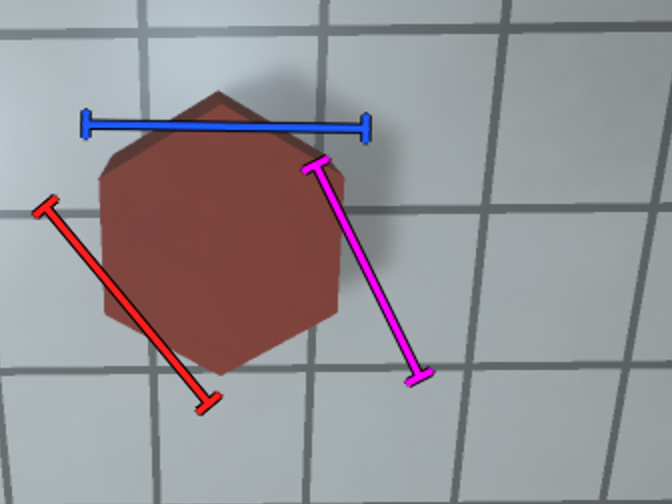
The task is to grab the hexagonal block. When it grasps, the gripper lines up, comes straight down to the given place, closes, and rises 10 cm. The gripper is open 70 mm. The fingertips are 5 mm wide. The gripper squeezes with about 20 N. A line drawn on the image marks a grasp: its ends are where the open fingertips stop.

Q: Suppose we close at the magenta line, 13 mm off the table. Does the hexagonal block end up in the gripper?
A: No
